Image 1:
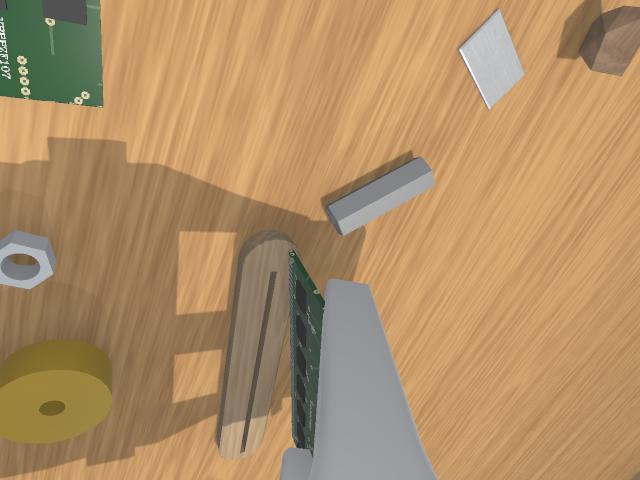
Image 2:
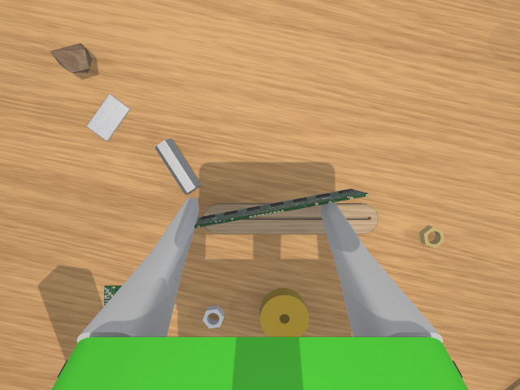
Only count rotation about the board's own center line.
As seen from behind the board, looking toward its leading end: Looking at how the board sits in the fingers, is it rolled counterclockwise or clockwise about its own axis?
counterclockwise

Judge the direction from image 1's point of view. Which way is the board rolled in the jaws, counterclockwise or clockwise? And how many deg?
counterclockwise, 11°

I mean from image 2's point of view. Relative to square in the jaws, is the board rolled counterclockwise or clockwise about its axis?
counterclockwise
